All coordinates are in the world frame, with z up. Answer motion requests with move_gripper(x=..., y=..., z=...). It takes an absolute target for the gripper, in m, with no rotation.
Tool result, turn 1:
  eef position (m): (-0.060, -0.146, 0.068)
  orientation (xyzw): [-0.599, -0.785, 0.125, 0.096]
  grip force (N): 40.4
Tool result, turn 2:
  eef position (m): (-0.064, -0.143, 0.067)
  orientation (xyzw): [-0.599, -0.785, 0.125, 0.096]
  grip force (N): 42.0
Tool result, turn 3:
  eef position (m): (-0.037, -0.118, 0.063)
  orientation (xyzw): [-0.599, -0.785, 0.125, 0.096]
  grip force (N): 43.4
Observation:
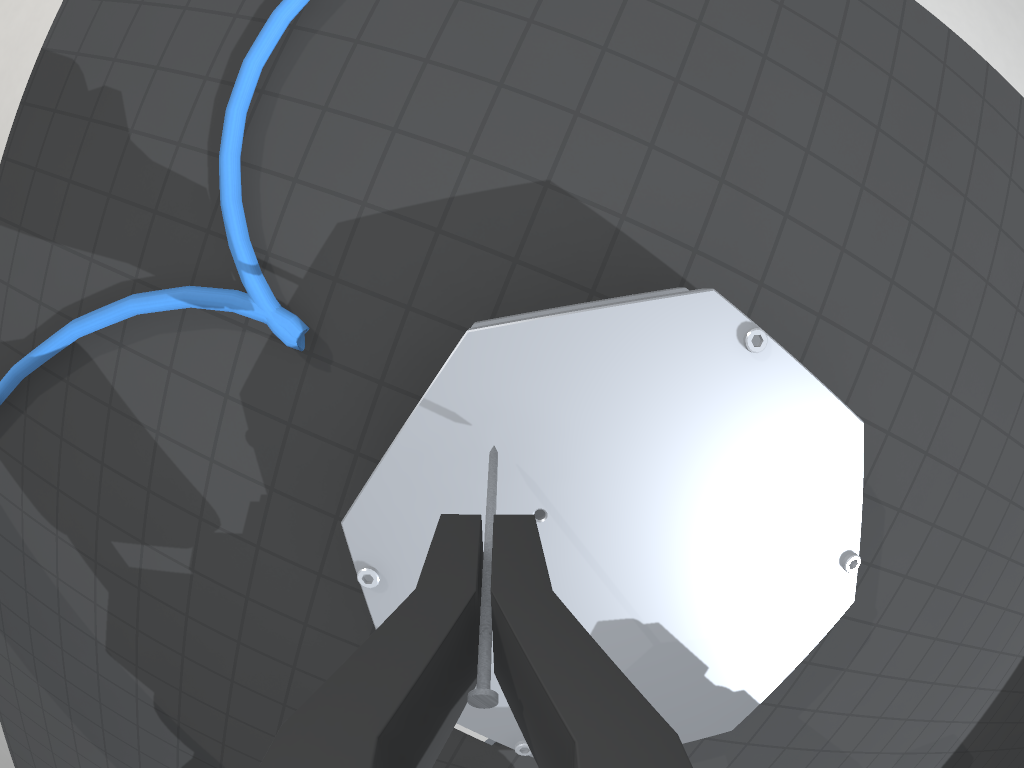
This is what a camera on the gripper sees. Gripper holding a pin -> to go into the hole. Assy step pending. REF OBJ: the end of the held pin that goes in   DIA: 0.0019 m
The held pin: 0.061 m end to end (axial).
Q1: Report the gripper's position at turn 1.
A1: (-0.060, -0.146, 0.068)

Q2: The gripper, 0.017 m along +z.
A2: move_gripper(x=-0.037, y=-0.118, z=0.080)

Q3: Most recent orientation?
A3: [-0.599, -0.785, 0.125, 0.096]
